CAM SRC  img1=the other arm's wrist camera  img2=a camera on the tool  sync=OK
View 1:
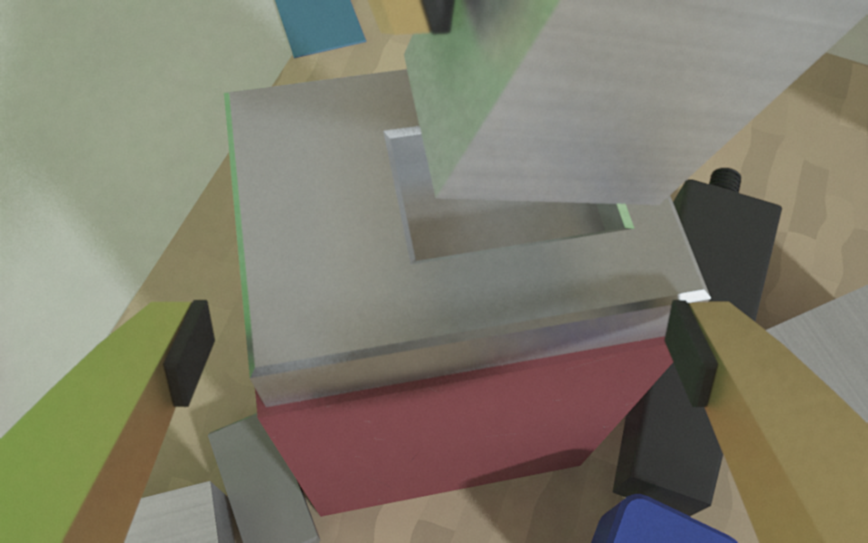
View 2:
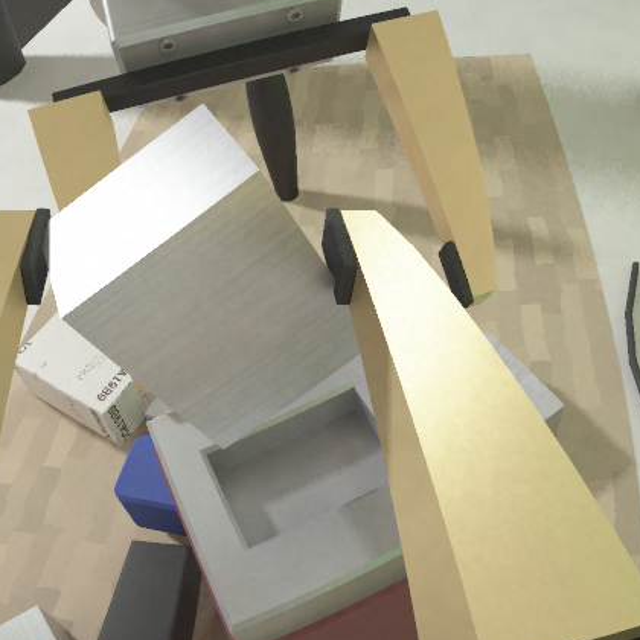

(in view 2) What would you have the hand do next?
Swing the held workpiece's tail end 18.1 degrees to the right and 3.5 degrees away from the viewer, pivoting on its leading end. Move the held workpiece 1.1 mm to the right and 9.2 mm toward the viewer. Then push it straight in.
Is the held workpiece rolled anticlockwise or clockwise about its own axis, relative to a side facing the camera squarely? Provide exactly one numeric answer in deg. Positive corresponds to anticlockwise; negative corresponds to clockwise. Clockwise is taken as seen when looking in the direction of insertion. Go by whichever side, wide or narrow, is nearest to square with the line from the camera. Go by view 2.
-8.6
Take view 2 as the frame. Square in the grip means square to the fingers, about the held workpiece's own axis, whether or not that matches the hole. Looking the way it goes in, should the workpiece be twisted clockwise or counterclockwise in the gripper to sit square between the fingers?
It should be twisted clockwise in the gripper.
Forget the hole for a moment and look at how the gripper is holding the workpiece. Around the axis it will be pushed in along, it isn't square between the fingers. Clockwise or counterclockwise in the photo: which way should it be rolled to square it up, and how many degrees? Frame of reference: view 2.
clockwise, 20.9 degrees
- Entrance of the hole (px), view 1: (505,178)
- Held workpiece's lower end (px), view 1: (533,131)
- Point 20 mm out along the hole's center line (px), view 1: (520,101)
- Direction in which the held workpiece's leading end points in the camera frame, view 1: [-0.34, 0.46, 0.82]
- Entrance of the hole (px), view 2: (305,461)
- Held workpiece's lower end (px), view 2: (274,355)
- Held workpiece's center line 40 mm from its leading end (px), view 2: (157,226)
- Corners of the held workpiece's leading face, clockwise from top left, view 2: (185,365), (320,267), (377,340), (223,449)
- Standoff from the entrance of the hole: 25.1 mm
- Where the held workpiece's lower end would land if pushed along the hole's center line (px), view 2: (291,427)
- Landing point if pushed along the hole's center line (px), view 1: (511,225)
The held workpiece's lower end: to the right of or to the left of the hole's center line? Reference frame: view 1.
Right
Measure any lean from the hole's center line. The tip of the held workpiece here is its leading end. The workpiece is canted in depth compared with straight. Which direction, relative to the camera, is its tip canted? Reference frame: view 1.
Toward the camera
